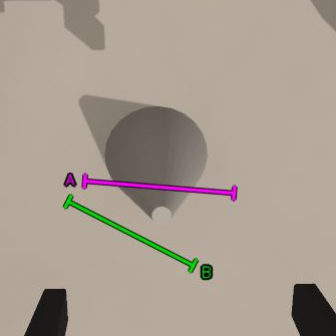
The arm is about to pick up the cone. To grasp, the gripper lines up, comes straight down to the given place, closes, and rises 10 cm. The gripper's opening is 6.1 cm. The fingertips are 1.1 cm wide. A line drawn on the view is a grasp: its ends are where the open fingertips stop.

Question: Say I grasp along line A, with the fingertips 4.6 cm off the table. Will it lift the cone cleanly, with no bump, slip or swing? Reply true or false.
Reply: true
